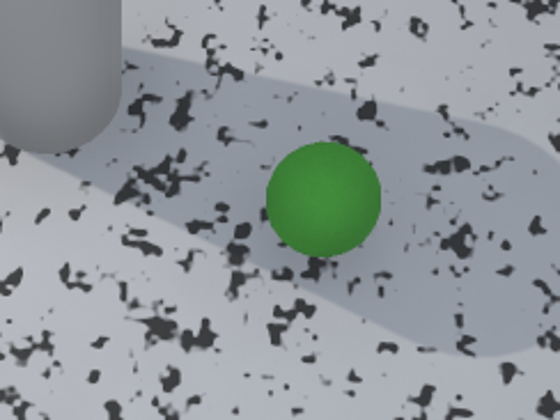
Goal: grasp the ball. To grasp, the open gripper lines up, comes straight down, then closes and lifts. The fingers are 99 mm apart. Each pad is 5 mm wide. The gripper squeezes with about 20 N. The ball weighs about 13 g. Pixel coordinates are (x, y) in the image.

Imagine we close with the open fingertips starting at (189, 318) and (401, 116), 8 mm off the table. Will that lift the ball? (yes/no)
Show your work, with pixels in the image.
Way in: clear.
The fingers overlap it by 26 mm from their tips.
Width at the pads: 33 mm
Once gripped, the pads press on it about 10° from head-on.
Weight: about 13 g
Center of mass: (323, 200), 5 mm horizontally from the middle of where it's gripped
The pads can hold that.
Answer: yes
